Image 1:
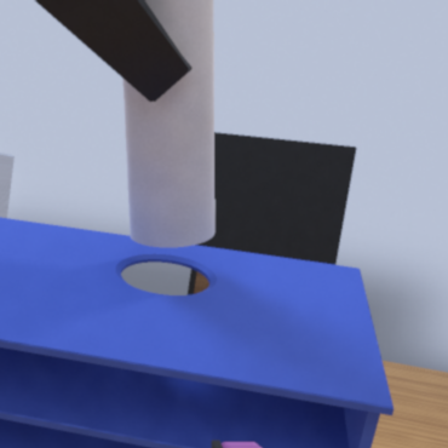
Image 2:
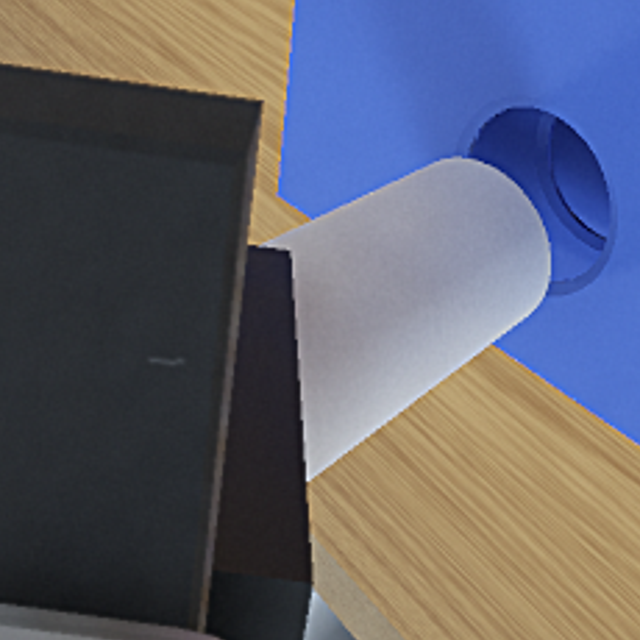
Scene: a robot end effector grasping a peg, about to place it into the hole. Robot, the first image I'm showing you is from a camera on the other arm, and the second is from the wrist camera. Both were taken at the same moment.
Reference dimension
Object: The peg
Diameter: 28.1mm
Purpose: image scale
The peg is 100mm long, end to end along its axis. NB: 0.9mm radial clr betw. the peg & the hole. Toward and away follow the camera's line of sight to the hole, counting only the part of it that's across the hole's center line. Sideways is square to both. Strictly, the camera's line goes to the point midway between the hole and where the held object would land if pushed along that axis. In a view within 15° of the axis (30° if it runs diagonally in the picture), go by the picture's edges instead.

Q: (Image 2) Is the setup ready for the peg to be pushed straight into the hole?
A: No. Swing the peg's tail end 6.1° toward the top of the picture and 5.5° further from the camera, pivoting on its tip. Move the peg 4 mm toward the top of the picture and 3 mm nearer to the camera. Then slide it straight in.
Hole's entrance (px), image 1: (165, 273)
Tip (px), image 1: (172, 233)
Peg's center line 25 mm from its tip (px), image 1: (170, 159)
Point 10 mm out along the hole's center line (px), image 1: (169, 245)
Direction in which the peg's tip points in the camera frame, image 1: [0.08, 0.92, 0.38]
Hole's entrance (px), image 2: (528, 196)
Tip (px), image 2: (472, 242)
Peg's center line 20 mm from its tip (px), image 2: (394, 289)
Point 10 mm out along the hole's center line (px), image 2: (488, 211)
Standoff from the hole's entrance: 13 mm
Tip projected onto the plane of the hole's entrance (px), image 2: (522, 222)
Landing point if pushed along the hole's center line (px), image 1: (167, 268)

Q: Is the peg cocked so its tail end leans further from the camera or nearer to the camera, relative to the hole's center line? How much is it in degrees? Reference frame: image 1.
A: Further, 1.5°

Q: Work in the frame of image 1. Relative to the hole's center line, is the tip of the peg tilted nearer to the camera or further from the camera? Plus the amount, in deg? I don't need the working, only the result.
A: Nearer, 1.5°
